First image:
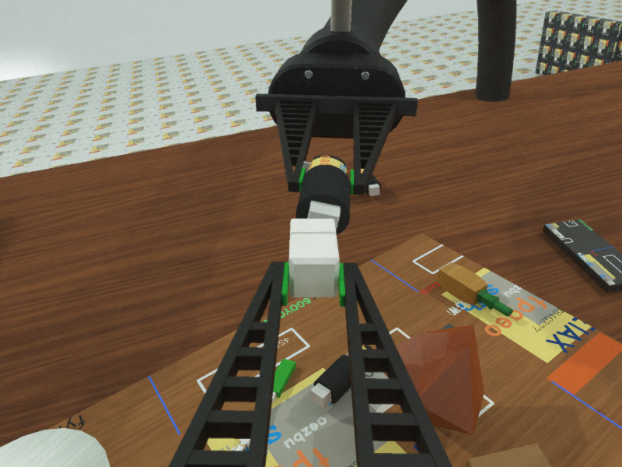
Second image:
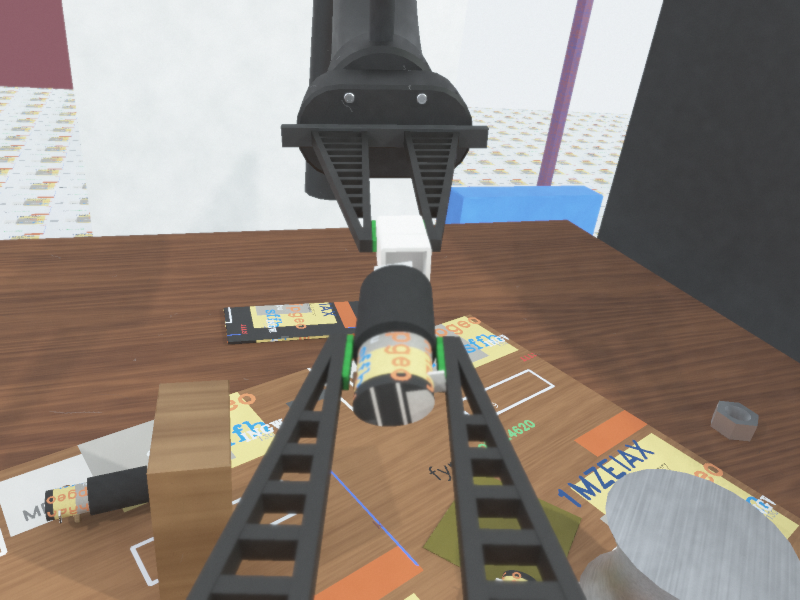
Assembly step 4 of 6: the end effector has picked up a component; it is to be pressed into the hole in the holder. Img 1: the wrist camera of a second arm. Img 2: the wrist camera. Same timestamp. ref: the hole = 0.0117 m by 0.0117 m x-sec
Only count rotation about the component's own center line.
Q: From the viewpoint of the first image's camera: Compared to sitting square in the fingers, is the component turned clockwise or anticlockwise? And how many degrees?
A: 10° clockwise
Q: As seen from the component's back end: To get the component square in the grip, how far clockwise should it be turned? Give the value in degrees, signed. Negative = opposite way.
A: 10
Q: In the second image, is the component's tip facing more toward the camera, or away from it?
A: away
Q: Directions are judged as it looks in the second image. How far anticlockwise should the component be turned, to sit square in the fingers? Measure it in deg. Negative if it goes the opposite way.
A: -10
